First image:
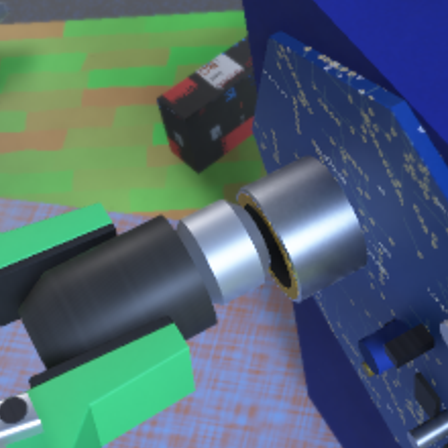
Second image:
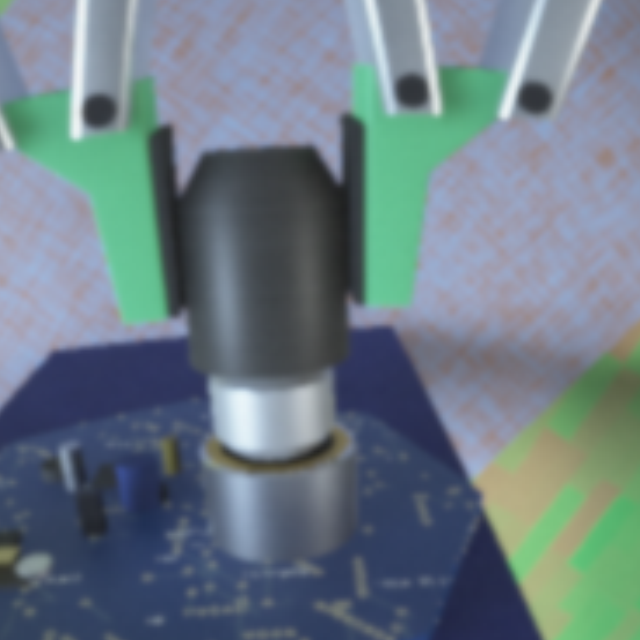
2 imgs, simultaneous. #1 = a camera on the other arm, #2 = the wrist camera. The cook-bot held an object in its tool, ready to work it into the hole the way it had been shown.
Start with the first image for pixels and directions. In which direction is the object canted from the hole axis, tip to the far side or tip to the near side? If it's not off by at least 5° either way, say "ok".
ok
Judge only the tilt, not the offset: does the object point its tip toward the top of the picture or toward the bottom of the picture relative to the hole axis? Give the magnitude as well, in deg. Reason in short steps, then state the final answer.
Tip at [254, 235]
30 mm back along its center line: [109, 310]
If it were straight, that would be at [109, 310]
The difference has a component of 0.0 px toward the bottom of the picture
At about 5.53 px/mm, that's 0.0 / 5.53 = 0.0 mm
Its back end leans asin(0.0 / 30) = 0° that way
Answer: 0°
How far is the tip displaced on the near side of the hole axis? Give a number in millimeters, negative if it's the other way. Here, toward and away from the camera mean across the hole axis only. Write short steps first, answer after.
The first image: tip at [254, 235], hole at [267, 246]
The second image: tip at [275, 442], hole at [277, 442]
Let g be the gap along the axis, d the offset away from the first image's camera, and s the offset downward in the first image
s ≈ -3.0 mm
In the first image it looks 1.3 mm out along the axis: 0.98 g + 0.21 d = 1.3
In the second image it looks -0.4 mm across the axis (right is positive): 0.59 d - 0.81 s = -0.4
Solving: g = 2.4 mm, d = -4.8 mm
Answer: 4.8
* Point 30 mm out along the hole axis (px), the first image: [127, 319]
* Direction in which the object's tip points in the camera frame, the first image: [0.86, -0.44, 0.26]
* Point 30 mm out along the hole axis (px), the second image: [266, 256]
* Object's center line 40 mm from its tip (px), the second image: [259, 176]
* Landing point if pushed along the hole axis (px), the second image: [276, 456]
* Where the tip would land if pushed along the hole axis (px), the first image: [264, 229]
